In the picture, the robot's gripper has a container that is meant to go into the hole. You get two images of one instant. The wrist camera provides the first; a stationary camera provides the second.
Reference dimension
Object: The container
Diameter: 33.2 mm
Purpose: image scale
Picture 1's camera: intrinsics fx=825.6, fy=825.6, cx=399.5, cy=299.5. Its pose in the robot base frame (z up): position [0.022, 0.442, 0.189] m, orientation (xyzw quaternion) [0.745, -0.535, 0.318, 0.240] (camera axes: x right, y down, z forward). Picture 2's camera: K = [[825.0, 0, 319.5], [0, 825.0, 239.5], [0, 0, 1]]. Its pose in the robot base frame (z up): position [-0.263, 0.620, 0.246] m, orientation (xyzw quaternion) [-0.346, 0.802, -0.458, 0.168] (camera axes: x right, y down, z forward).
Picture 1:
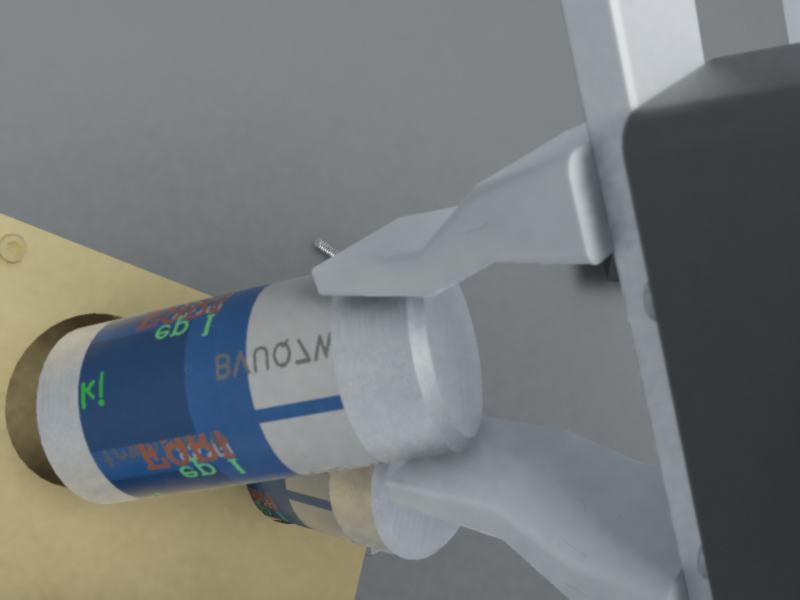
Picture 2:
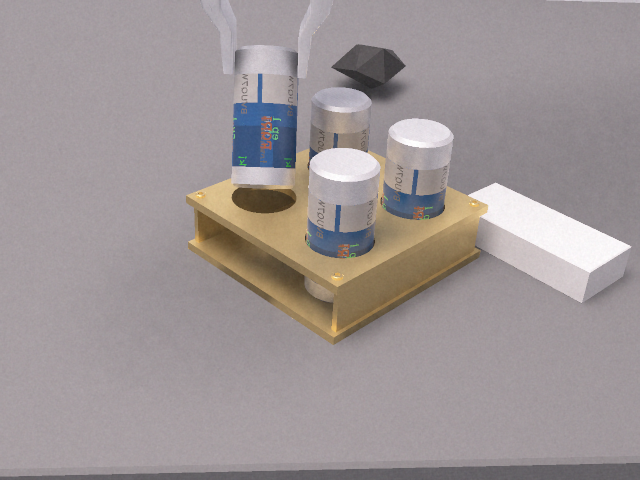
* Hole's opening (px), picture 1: x=95, y=400
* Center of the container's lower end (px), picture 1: x=94, y=415
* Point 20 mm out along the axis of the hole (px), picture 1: x=148, y=411
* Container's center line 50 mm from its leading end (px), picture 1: x=334, y=369
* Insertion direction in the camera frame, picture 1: [-0.73, -0.02, 0.68]
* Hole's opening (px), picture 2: x=264, y=197
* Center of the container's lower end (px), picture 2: x=263, y=188
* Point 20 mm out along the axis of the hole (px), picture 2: x=264, y=163
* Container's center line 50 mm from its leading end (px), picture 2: x=266, y=91
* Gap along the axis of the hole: 8 mm
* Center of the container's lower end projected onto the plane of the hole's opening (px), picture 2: x=263, y=201
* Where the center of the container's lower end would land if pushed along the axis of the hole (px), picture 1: x=75, y=410

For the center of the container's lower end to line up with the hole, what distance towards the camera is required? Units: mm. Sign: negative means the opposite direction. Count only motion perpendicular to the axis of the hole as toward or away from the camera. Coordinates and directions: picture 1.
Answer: -3

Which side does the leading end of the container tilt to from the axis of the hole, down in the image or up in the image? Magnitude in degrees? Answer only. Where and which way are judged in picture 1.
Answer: Down, 19 degrees

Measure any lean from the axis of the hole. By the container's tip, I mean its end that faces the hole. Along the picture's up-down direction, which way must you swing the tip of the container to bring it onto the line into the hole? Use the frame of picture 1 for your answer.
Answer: Upward

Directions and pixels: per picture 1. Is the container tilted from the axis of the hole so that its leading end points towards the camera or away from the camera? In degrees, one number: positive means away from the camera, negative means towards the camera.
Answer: -20

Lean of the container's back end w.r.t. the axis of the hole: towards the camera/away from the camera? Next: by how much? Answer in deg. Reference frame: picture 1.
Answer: Away, 20 degrees

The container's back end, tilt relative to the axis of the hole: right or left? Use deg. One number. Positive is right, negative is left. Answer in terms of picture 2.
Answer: +1

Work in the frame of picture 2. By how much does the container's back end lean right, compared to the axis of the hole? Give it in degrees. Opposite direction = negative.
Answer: +1
